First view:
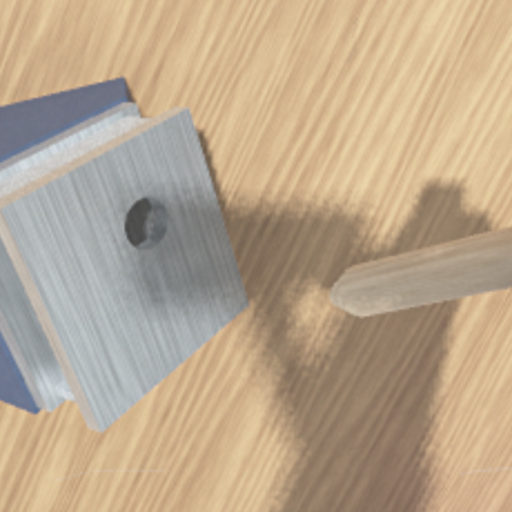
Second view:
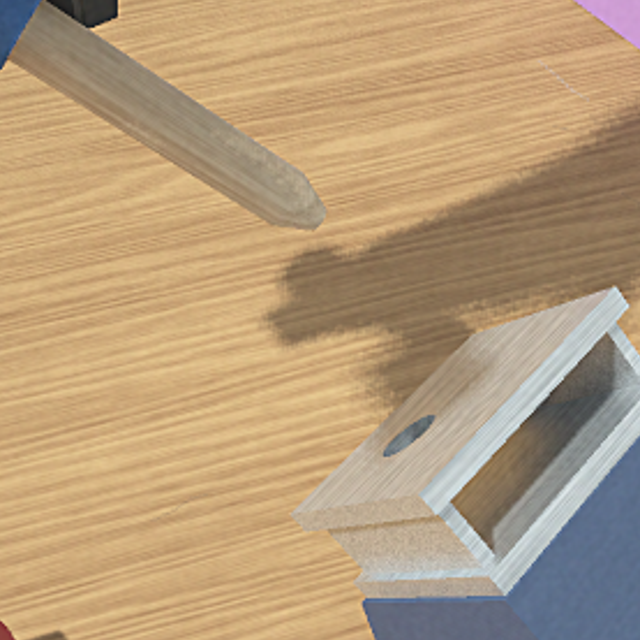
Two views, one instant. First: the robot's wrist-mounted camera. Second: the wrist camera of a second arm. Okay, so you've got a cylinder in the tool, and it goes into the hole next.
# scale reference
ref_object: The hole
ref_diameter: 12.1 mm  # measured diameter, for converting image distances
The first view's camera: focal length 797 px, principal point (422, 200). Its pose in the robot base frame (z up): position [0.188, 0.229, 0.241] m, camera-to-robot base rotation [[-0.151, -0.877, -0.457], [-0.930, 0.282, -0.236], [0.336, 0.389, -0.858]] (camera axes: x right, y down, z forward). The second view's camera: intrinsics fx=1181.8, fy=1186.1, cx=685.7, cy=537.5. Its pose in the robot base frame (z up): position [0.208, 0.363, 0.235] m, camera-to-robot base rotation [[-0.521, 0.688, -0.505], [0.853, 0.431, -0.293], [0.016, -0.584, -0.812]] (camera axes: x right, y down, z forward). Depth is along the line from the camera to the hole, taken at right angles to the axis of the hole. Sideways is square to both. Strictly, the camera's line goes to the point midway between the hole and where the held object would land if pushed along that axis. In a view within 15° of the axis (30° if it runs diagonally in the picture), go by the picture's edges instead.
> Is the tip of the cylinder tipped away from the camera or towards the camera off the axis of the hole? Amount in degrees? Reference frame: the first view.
13 degrees away
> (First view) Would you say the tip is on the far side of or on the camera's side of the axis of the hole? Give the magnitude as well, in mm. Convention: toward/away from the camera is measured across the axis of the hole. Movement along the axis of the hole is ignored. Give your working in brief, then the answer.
The first view: tip at (337, 295), hole at (147, 223)
The second view: tip at (319, 220), hole at (408, 435)
Let g be the gap along the axis, d the offset away from the first view's camera, and s the offset downward in the first view
s ≈ 7.5 mm
In the first view it looks 43.9 mm out along the axis: 0.66 g + 0.75 d - 0.02 s = 43.9
In the second view it looks 41.8 mm out along the axis: 0.97 g + 0.23 d - 0.05 s = 41.8
Solving: g = 37.3 mm, d = 25.9 mm
Answer: 25.9 mm to the far side
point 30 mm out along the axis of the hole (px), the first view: (245, 242)
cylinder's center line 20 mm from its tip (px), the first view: (402, 281)
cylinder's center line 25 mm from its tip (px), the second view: (196, 140)
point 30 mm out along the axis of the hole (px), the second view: (299, 304)
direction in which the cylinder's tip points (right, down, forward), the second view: [0.71, 0.42, 0.56]
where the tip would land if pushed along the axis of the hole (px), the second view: (442, 373)
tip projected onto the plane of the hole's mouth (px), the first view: (218, 270)
